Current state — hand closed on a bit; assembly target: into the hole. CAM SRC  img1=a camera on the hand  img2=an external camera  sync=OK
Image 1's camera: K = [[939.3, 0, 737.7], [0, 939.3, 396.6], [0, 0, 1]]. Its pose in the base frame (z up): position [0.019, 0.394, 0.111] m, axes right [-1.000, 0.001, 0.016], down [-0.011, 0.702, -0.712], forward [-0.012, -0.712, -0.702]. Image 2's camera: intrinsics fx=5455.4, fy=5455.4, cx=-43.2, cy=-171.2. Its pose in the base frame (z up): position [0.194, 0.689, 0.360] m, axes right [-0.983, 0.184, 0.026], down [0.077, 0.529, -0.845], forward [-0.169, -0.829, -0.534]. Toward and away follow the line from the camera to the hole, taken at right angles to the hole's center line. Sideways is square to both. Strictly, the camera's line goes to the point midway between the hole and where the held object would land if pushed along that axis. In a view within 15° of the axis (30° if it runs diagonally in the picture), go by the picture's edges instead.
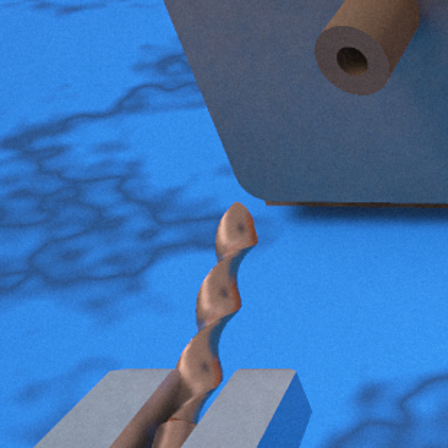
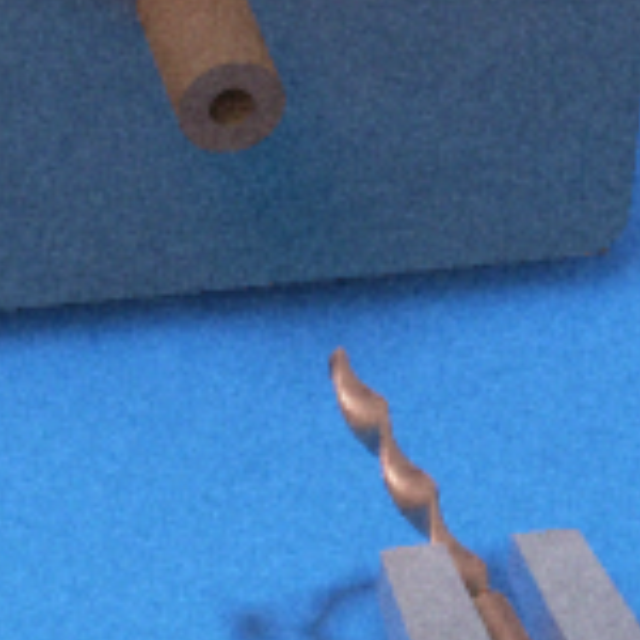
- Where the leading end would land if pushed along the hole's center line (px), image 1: (350, 54)
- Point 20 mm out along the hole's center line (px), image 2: (278, 224)
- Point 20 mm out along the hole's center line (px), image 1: (310, 126)
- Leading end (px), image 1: (243, 216)
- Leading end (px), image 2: (337, 364)
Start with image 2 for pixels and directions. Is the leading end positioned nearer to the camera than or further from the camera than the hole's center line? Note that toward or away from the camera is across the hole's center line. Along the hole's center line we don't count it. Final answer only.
Nearer
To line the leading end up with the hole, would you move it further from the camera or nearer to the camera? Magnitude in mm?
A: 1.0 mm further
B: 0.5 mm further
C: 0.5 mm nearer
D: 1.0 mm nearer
A
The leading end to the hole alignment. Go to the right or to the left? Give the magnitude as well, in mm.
Left, 0.4 mm
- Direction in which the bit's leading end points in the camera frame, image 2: [-0.34, -0.58, 0.74]
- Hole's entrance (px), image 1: (352, 61)
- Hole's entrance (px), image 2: (231, 107)
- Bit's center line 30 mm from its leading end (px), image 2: (468, 582)
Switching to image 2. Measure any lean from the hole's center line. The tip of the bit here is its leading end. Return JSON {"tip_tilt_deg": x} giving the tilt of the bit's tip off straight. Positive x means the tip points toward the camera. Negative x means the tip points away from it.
{"tip_tilt_deg": 8}
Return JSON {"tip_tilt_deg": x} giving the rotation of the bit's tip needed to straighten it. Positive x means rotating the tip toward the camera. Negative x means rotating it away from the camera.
{"tip_tilt_deg": -8}
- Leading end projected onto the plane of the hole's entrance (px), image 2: (232, 98)
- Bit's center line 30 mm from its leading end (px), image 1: (190, 406)
